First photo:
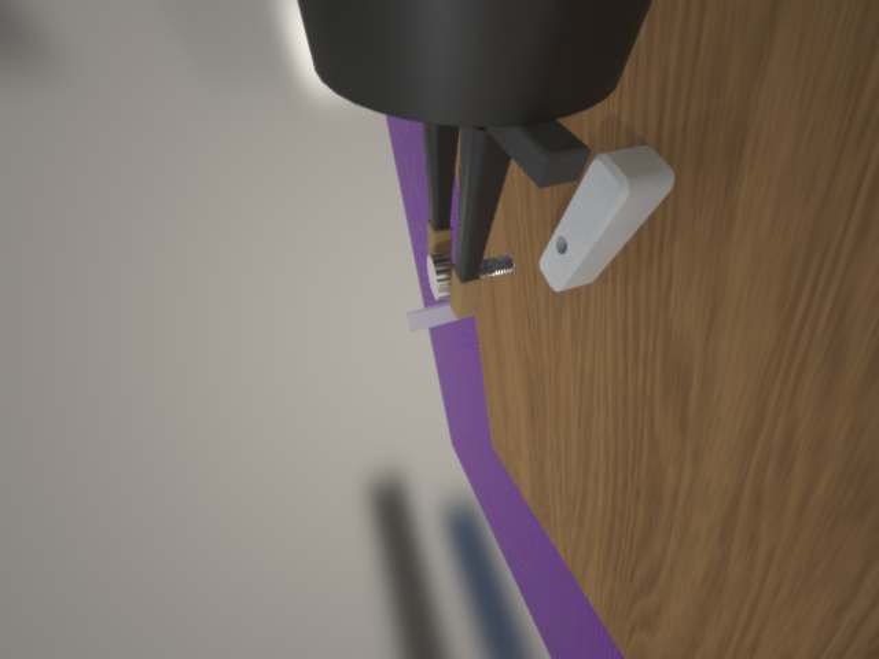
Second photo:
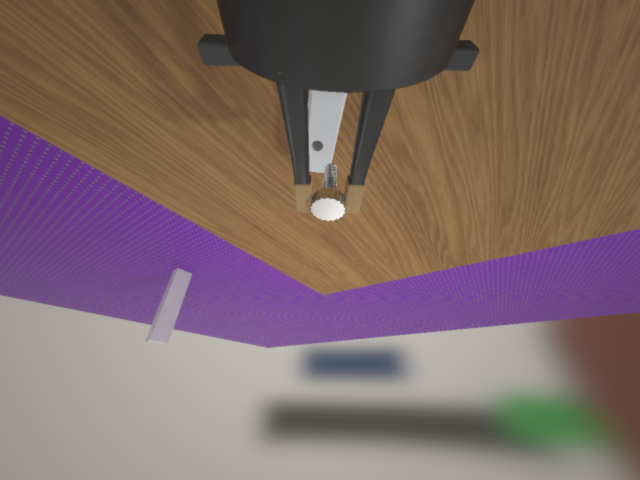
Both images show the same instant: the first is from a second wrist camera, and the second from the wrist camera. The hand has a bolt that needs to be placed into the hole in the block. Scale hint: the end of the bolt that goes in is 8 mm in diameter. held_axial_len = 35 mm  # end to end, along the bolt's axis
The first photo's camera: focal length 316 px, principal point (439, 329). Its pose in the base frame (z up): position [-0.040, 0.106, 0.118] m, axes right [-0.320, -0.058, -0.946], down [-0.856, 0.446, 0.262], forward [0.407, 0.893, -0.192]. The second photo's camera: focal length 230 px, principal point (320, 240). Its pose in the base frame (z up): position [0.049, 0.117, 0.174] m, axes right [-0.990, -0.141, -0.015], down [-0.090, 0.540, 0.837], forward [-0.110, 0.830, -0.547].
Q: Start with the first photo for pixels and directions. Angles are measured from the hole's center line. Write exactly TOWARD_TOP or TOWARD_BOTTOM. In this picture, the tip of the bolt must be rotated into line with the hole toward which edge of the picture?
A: TOWARD_TOP

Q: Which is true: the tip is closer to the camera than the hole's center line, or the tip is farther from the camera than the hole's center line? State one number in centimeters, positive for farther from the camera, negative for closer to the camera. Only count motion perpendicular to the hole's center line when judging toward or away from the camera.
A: -1.2

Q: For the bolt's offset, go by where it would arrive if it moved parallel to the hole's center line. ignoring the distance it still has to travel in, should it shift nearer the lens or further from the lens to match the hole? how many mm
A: further from the lens, 12 mm
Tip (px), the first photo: (511, 262)
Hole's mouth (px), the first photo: (561, 245)
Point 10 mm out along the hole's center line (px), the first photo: (543, 249)
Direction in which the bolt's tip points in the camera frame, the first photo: [0.96, -0.21, 0.16]
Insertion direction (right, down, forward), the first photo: [0.95, -0.26, 0.19]
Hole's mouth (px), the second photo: (317, 146)
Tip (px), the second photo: (331, 168)
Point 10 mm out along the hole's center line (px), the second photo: (317, 154)
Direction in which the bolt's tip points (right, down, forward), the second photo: [0.08, -0.84, 0.54]
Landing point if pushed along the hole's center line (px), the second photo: (330, 137)
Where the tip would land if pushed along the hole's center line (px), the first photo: (578, 246)

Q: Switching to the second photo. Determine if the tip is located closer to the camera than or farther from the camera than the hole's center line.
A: Closer

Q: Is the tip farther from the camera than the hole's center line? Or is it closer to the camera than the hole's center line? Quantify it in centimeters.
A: Closer, 0.7 cm
